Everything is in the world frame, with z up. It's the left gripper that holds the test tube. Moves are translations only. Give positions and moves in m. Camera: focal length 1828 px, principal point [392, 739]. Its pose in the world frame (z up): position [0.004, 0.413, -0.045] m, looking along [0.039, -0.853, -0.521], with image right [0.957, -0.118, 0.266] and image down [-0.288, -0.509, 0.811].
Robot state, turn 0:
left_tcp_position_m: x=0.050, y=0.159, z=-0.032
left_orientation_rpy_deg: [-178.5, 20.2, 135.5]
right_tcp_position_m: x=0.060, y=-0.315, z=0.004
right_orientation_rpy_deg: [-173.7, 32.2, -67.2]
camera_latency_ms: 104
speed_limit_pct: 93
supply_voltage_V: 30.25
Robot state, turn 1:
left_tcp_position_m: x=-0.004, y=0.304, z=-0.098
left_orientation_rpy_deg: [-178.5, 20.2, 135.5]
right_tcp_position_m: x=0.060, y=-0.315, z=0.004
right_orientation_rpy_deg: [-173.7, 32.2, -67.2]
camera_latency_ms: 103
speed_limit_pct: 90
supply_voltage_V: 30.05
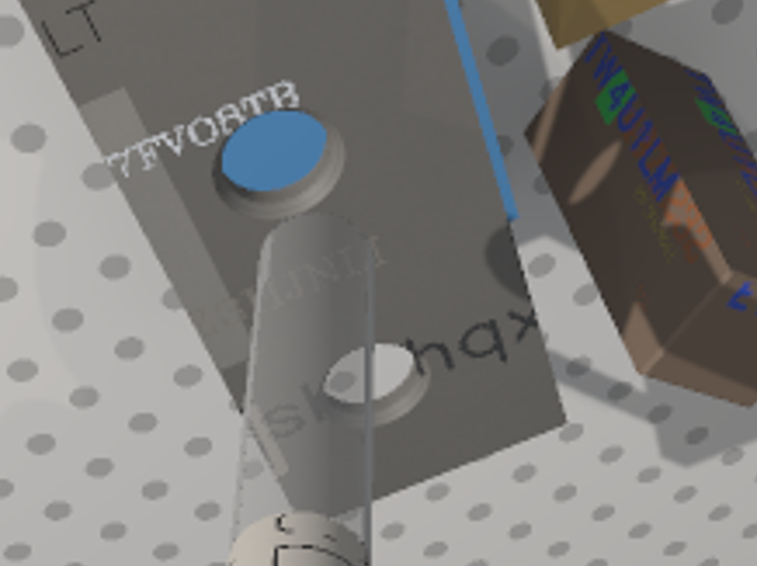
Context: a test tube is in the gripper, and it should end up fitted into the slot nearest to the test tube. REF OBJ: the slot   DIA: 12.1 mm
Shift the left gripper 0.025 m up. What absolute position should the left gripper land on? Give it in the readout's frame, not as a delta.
x=-0.004, y=0.304, z=-0.073
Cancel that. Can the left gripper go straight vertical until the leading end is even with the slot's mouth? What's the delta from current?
x=0.000, y=0.000, z=-0.019
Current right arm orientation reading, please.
[-173.7, 32.2, -67.2]
